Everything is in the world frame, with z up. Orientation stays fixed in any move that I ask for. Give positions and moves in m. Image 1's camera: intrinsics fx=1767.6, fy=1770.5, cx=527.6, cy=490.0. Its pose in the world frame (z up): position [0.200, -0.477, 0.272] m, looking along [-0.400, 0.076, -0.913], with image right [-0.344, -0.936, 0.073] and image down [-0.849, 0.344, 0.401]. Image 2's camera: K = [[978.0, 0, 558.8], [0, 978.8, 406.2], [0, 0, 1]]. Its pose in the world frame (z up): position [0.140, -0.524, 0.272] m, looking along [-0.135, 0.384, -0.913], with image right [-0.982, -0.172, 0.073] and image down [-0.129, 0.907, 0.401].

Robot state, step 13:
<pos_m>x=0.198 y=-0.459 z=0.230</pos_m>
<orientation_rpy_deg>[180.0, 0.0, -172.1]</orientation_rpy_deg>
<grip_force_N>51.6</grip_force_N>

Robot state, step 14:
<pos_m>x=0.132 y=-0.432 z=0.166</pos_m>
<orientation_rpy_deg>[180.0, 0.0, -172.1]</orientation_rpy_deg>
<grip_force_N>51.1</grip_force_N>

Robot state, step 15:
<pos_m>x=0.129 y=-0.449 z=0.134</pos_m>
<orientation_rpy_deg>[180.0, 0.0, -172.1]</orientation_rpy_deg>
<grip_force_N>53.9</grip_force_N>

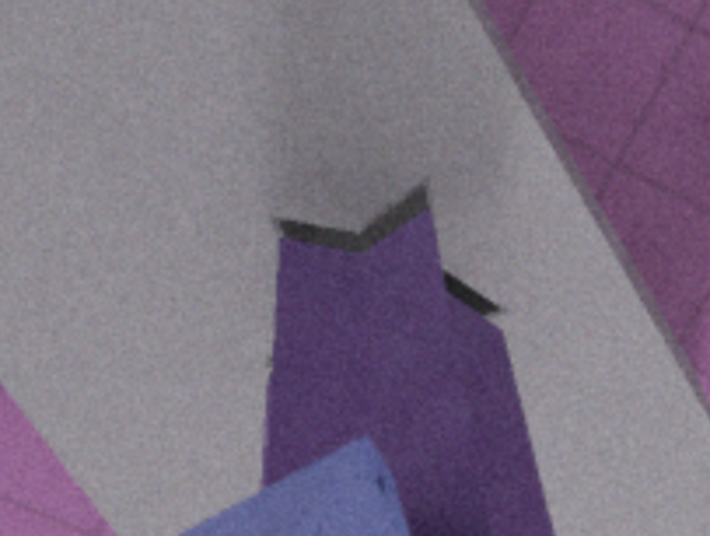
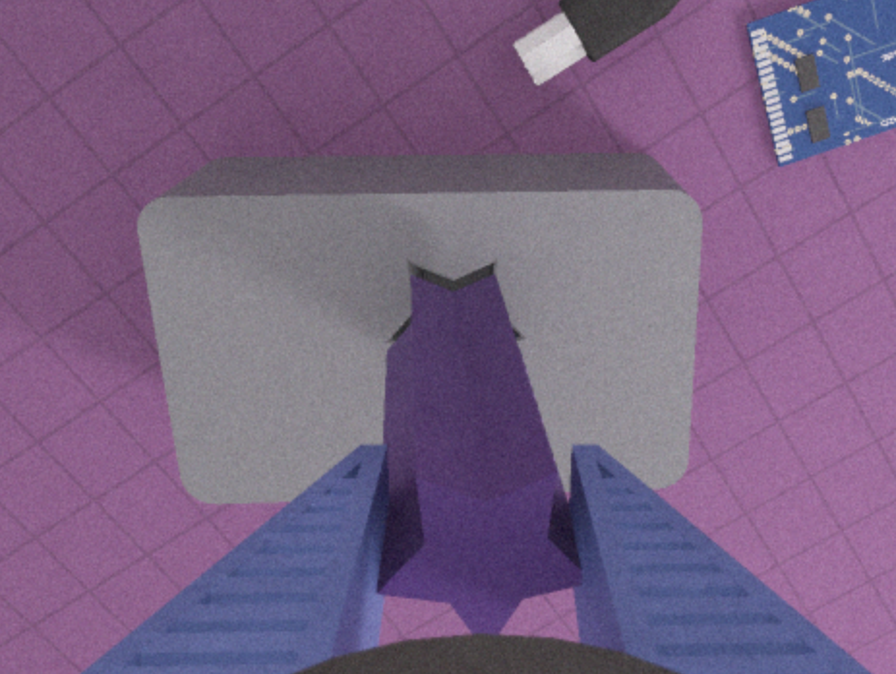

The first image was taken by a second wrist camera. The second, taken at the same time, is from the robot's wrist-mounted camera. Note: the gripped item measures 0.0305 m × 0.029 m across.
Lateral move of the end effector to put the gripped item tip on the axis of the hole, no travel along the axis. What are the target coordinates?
x=0.129 y=-0.449 z=0.134

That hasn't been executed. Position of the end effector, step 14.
x=0.132 y=-0.432 z=0.166
